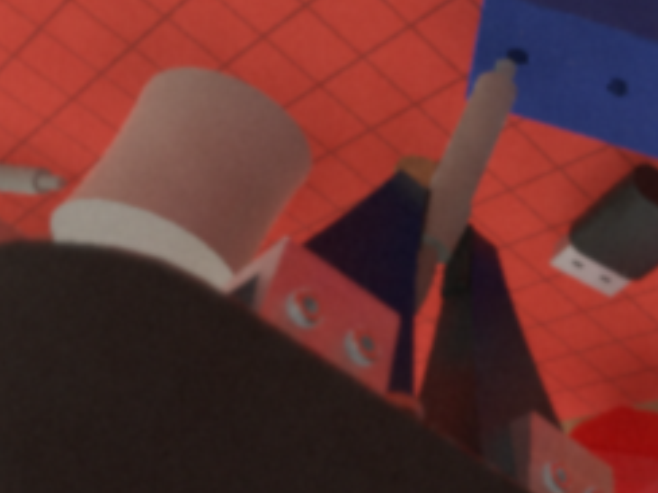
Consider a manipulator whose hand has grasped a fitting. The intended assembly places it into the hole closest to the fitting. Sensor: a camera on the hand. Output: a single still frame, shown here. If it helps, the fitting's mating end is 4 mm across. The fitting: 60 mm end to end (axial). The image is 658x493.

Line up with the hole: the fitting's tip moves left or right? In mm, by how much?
right, 1.4 mm
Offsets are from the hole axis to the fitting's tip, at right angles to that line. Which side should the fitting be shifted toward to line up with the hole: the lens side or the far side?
the lens side
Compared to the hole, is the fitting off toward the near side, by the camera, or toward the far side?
Toward the far side, 2.7 mm.
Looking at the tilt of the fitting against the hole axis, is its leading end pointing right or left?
right
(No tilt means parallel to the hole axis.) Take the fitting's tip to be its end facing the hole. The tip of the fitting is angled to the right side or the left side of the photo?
It is angled to the right side.
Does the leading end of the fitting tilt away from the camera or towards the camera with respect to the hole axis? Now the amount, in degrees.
0 degrees
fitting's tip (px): [506, 66]
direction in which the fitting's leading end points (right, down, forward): [0.24, -0.72, 0.66]
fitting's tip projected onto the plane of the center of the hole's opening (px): [507, 64]
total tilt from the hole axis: 2 degrees
